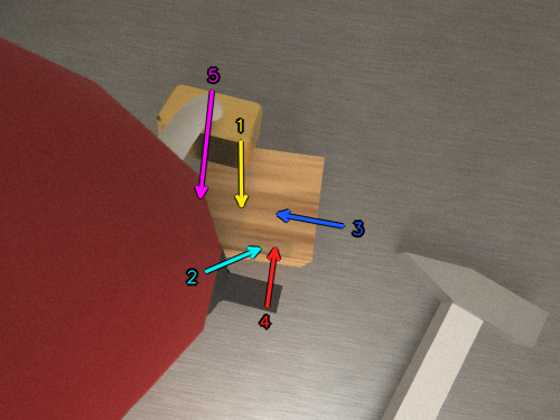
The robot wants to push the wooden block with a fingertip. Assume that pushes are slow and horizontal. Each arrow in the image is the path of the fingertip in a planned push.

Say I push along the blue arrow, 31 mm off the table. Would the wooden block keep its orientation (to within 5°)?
Yes.
